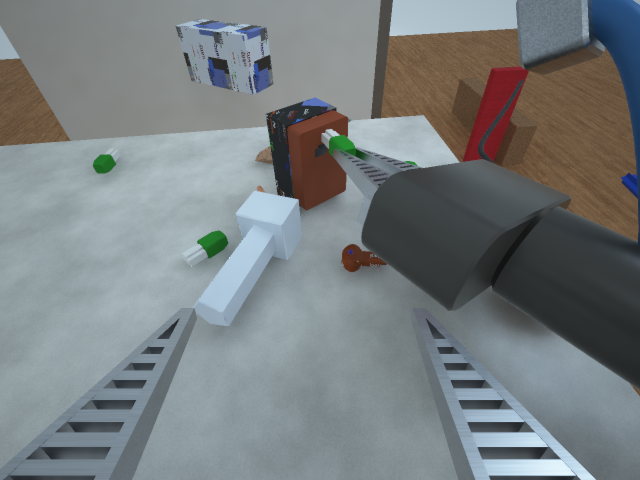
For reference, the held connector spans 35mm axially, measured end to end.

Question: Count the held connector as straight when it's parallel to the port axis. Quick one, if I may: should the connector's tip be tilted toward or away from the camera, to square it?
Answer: Toward

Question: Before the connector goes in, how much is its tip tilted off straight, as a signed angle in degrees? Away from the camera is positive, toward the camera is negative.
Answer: +10°

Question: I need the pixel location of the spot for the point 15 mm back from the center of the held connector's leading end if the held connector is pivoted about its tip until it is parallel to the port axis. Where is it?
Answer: (340,143)

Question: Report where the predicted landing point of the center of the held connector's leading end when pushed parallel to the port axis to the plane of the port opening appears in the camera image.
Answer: (326,135)

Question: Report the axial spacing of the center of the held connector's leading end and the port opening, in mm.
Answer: 1.4

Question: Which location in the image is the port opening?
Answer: (321,151)

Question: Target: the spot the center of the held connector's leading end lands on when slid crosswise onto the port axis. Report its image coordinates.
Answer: (322,151)

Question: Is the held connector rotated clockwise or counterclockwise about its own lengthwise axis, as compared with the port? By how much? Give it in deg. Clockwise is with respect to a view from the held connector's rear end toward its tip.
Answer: 4° clockwise

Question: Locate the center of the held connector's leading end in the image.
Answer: (328,136)

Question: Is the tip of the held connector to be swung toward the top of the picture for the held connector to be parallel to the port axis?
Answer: No

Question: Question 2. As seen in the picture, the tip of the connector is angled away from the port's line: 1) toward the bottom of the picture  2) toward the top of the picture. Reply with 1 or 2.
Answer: 2

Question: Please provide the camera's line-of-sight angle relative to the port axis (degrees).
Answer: 46

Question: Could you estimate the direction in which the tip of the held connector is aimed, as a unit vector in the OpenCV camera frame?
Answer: [-0.42, -0.62, 0.66]
